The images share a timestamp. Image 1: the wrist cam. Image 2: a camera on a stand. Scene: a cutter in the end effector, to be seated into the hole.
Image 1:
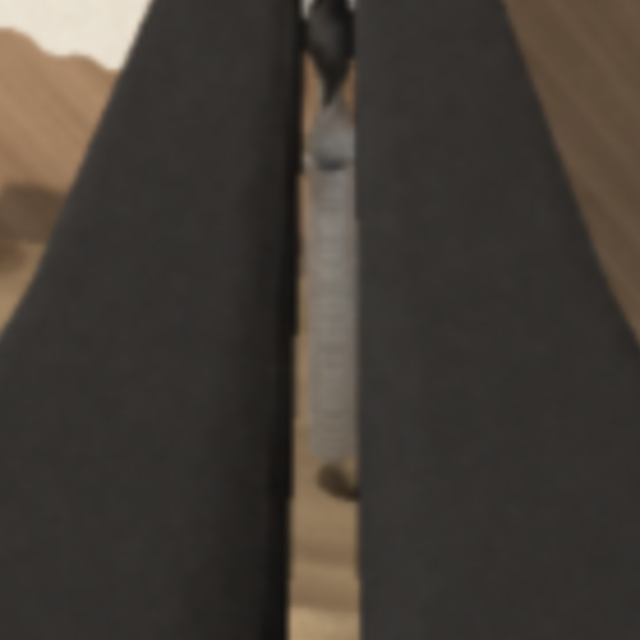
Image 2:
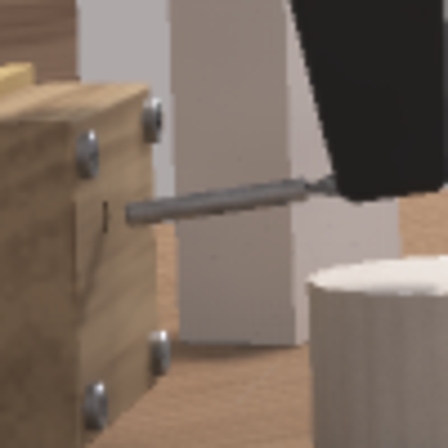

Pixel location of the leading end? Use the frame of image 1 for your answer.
(333, 450)
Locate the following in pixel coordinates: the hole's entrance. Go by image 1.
(347, 481)
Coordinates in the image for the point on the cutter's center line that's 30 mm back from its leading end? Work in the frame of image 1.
(330, 107)
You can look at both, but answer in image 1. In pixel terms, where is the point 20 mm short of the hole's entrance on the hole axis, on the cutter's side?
(388, 251)
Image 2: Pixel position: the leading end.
(125, 215)
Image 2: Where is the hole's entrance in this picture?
(105, 217)
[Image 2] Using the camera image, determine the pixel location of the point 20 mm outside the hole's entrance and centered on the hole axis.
(244, 214)
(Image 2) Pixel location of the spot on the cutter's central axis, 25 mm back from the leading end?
(298, 190)
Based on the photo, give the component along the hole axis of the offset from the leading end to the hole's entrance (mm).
2.6 mm
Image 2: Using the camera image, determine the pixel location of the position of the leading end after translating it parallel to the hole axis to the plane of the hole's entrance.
(107, 216)
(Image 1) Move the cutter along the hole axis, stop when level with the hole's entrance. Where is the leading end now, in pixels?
(328, 479)
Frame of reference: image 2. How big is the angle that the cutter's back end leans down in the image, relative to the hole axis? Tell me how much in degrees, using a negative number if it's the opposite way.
-7
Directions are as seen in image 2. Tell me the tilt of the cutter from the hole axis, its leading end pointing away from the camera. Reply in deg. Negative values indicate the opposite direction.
-8
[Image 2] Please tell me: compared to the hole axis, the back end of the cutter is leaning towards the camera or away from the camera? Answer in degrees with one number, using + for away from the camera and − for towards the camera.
8
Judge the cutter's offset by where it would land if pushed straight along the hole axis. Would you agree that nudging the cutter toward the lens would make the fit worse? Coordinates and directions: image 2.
No
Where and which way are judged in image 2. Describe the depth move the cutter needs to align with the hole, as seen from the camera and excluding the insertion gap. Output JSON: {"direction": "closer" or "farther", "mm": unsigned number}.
{"direction": "closer", "mm": 1.4}
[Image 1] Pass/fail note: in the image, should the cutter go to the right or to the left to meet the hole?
To the right
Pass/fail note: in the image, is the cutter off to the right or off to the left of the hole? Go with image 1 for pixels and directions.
Off to the left
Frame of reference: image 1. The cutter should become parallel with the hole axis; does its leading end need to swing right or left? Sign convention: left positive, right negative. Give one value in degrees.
8
